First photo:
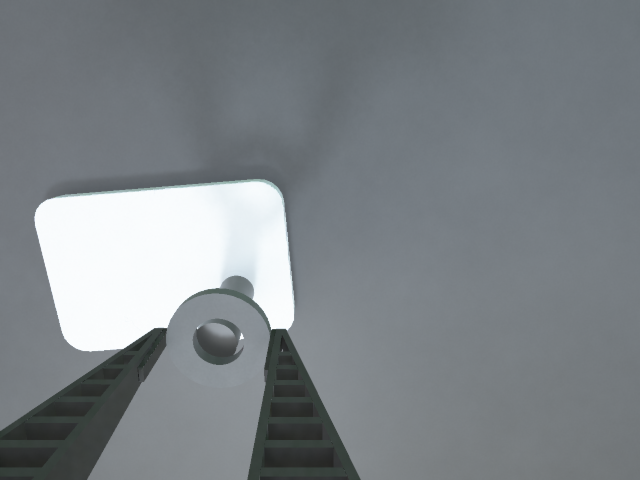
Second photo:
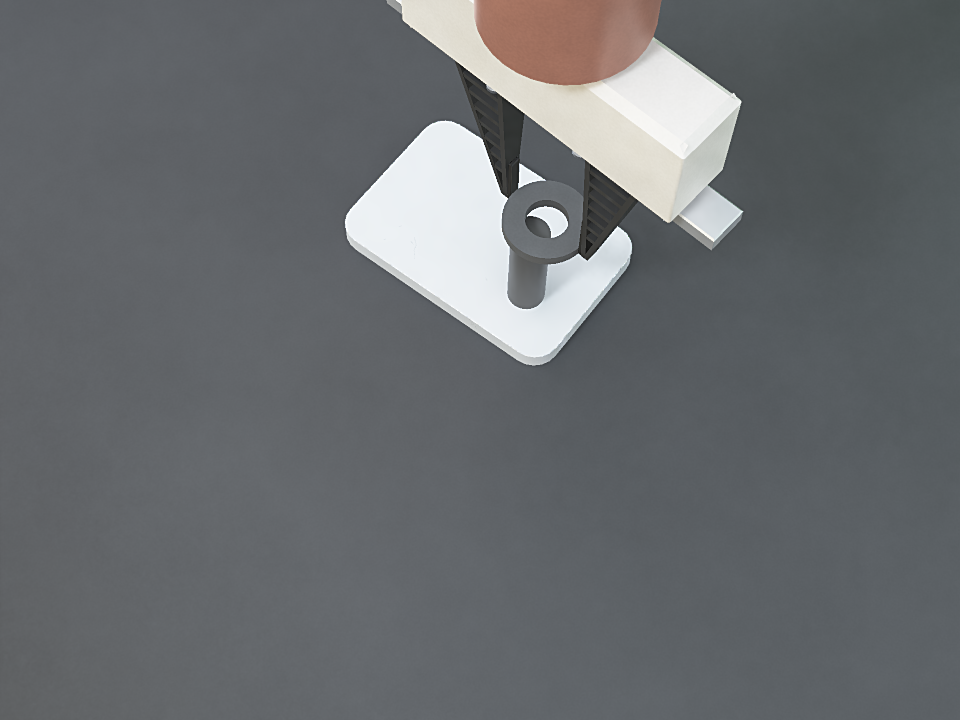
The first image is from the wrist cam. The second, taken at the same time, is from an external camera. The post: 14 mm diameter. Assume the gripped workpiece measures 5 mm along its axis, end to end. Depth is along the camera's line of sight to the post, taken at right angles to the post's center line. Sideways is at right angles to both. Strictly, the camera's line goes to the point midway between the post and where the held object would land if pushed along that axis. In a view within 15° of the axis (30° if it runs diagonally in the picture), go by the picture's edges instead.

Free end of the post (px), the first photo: (214, 343)
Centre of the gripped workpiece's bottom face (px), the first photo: (221, 335)
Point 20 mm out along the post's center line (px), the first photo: (199, 379)
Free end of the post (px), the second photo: (530, 233)
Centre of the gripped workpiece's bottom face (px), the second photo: (546, 225)
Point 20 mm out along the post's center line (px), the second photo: (533, 203)
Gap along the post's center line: 3.1 mm
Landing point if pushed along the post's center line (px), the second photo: (545, 230)
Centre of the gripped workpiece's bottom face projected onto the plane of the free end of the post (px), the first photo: (223, 330)
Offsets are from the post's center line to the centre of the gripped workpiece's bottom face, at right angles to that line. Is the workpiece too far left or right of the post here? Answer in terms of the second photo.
right
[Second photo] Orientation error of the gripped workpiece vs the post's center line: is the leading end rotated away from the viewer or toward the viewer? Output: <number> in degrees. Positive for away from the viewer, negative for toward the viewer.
0.0
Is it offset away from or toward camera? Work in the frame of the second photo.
Away
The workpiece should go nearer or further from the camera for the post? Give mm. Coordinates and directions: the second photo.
Nearer, 1.8 mm.
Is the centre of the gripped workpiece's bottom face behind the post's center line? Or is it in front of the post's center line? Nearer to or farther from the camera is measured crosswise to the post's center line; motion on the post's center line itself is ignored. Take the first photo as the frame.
In front
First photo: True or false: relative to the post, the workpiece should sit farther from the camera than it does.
True
